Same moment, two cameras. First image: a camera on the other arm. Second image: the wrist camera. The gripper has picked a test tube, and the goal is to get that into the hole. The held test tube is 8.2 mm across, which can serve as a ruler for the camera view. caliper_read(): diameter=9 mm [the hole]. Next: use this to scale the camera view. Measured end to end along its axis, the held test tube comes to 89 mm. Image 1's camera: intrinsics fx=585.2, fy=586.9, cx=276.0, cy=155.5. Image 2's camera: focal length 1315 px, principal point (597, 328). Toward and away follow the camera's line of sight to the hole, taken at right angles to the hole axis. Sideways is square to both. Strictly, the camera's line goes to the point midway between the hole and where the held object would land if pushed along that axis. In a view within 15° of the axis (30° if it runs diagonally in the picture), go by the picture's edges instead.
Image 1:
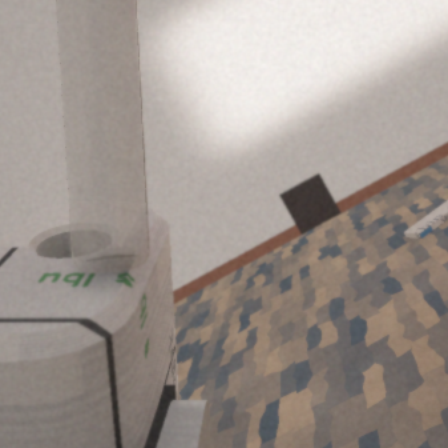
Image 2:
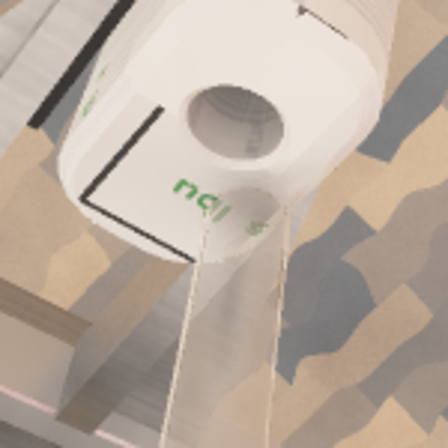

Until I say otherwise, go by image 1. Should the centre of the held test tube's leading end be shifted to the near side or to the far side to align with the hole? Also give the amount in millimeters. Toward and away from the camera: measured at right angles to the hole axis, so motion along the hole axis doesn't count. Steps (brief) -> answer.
Image 1: tip at (112, 263), hole at (74, 239)
Image 2: tip at (248, 218), hole at (234, 128)
Let g be the gap along the axis, d the offset away from image 1's camera, and s the offset to the right in image 1
s ≈ 3.9 mm
In image 1 it looks -3.2 mm out along the axis: 0.92 g + 0.39 d - 0.01 s = -3.2
In image 2 it looks 8.1 mm out along the axis: 0.66 g - 0.75 d + 0.02 s = 8.1
Solving: g = 0.8 mm, d = -10.0 mm
=> 10.0 mm to the far side
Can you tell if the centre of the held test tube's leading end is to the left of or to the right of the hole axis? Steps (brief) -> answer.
Tip at (112, 263), hole at (74, 239)
Gap along the axis ≈ 0.9 mm
Pushed straight in, it lands at (112, 270)
Its miss has a component of 35.0 px right
Scale that way ≈ 9.03 px/mm
Offset = 35.0 / 9.03 = 3.9 mm
=> right
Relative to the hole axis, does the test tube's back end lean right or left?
right
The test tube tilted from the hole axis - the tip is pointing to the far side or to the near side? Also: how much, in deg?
11° to the near side
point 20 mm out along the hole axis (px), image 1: (57, 77)
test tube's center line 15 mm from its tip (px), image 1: (104, 126)
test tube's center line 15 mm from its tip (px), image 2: (234, 309)
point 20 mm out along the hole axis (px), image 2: (192, 280)
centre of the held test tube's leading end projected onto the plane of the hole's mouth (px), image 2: (250, 212)
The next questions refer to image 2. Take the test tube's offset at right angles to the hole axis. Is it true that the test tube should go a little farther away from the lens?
No
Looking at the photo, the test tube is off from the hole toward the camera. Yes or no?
No
